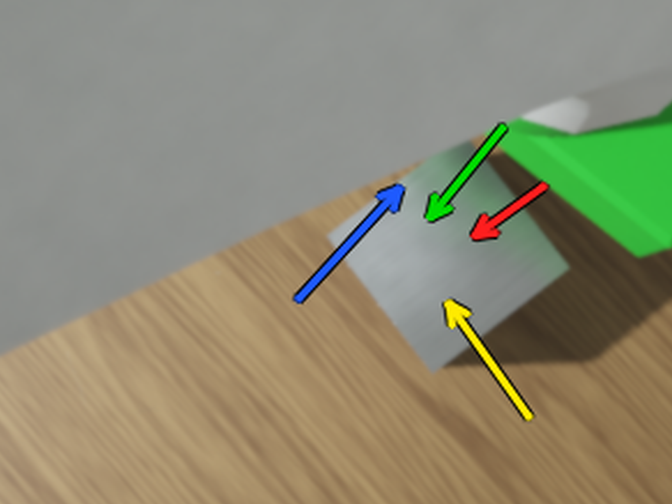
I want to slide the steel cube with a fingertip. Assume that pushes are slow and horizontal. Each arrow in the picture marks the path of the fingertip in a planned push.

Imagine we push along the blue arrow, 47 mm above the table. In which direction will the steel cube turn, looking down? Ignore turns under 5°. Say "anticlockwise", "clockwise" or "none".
clockwise
